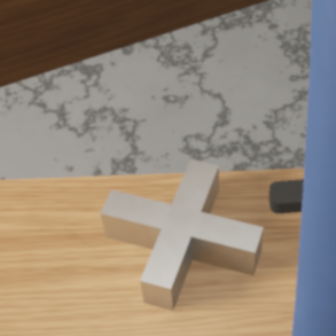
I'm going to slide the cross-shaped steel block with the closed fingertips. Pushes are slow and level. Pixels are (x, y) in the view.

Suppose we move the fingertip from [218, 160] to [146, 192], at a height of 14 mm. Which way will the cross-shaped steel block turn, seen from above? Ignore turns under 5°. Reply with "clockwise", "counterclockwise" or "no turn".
counterclockwise
